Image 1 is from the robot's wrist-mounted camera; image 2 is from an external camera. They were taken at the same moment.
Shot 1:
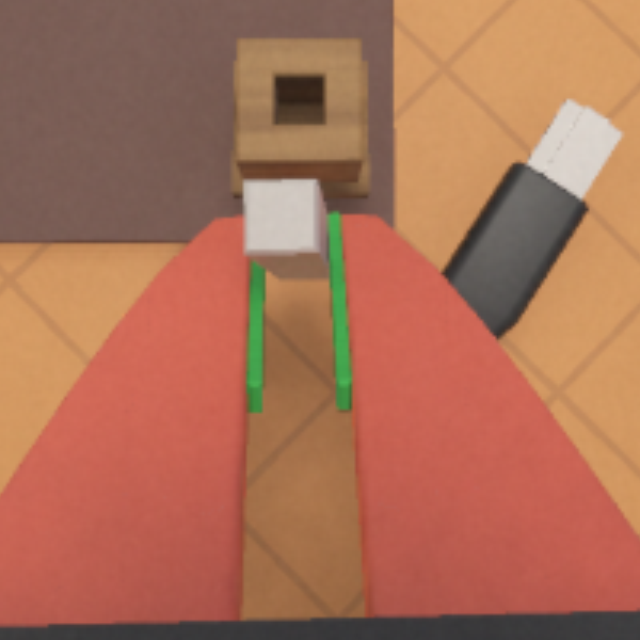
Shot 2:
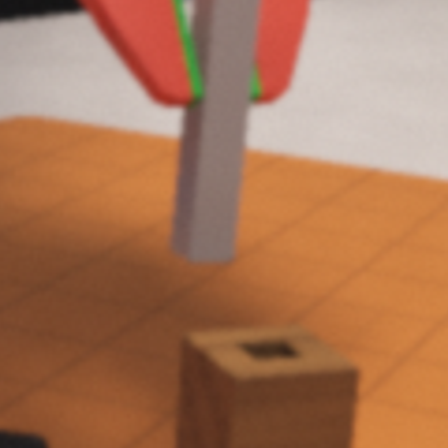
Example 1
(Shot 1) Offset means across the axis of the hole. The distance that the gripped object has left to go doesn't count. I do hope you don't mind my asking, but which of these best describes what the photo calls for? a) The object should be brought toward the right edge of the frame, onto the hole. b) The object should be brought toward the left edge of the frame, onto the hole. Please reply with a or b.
b
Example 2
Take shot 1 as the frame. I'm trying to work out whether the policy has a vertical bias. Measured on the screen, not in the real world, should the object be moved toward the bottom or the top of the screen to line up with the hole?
Top
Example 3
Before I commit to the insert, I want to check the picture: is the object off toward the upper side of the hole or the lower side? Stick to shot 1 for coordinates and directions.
It's off toward the lower side in the picture.
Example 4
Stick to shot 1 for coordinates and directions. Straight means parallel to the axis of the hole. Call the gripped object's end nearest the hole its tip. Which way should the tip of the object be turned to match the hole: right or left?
Left
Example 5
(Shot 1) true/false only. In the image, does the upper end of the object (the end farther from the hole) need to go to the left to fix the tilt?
false
